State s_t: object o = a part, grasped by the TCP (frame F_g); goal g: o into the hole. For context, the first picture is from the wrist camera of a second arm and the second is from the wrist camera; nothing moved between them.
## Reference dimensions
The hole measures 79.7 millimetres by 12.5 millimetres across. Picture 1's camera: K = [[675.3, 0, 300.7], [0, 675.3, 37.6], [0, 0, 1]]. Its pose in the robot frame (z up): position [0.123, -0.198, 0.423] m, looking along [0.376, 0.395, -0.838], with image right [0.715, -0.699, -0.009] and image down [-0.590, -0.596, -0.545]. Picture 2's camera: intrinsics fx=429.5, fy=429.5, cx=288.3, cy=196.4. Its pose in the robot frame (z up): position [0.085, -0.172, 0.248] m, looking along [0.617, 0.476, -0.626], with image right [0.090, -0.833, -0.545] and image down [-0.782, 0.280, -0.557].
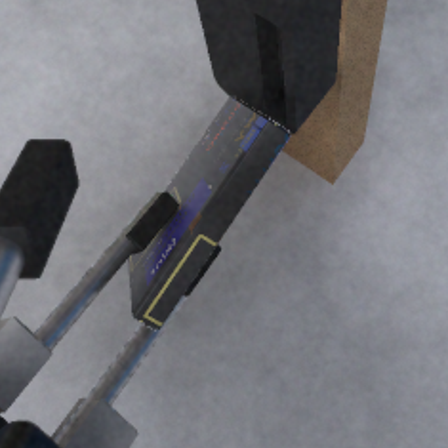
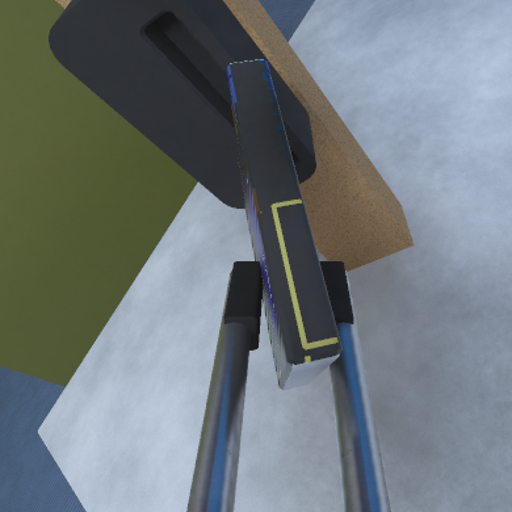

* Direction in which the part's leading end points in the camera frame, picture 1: [0.56, -0.81, 0.14]
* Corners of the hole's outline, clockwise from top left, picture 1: (252,12), (279,28), (285,123), (264,109)

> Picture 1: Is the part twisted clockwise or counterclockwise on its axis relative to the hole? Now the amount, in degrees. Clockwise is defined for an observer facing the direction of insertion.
Clockwise, 33°

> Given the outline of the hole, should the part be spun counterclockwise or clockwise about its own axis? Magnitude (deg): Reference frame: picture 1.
Counterclockwise, 33°

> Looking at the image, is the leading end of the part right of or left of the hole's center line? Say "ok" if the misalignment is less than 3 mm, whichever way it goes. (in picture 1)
Right

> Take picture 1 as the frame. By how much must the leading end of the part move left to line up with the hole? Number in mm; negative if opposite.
6.1

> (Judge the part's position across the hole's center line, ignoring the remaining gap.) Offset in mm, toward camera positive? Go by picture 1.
-6.4 mm

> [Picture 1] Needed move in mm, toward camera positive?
6.4 mm

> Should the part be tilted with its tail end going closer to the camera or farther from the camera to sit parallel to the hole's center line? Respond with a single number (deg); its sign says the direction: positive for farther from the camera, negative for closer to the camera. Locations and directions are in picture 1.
-18

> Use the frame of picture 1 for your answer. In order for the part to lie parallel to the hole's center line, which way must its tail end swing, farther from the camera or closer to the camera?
Closer
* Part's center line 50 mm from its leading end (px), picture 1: (188,212)
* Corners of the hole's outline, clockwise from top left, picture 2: (140,32), (168,10), (300,162), (276,174)

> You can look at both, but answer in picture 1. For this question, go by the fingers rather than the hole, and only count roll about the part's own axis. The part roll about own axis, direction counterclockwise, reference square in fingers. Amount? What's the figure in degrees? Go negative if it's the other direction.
-2

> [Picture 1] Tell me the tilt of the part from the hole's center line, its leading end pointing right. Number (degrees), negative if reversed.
-6

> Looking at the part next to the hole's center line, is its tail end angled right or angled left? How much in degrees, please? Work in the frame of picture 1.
Right, 6°
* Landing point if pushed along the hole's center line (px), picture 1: (278,87)
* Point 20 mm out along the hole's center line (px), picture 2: (229,138)
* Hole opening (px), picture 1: (270,74)
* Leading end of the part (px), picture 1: (258,111)
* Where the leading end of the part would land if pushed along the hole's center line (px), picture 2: (251,115)
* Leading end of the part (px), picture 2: (251,138)
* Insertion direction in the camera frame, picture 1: [0.58, -0.68, 0.44]
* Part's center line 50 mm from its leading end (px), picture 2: (279,265)
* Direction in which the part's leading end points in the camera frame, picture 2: [-0.21, -0.87, 0.44]
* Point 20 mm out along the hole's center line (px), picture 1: (241,108)
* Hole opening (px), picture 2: (231,106)

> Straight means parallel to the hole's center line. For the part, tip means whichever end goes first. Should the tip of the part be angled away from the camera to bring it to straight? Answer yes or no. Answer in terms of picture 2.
yes

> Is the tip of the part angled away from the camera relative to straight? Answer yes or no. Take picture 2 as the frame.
no
